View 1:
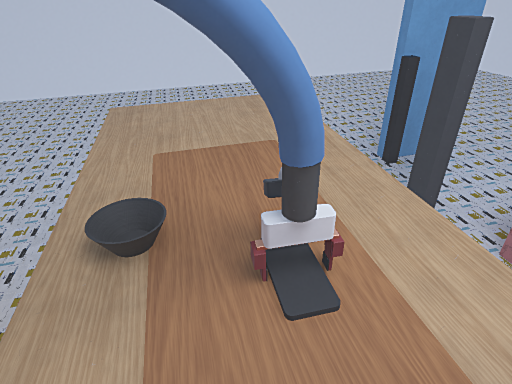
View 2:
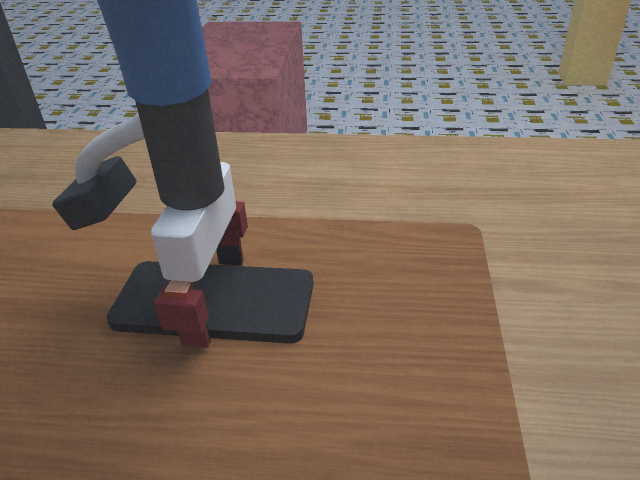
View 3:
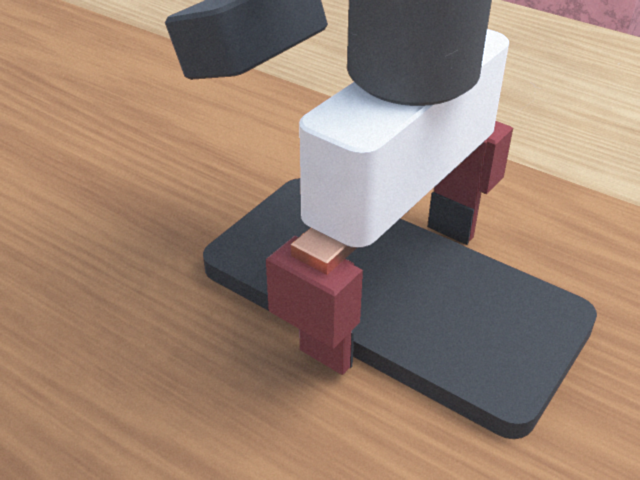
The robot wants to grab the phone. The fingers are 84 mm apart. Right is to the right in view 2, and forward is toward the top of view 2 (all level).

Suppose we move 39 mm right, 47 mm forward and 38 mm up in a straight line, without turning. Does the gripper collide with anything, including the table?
Yes
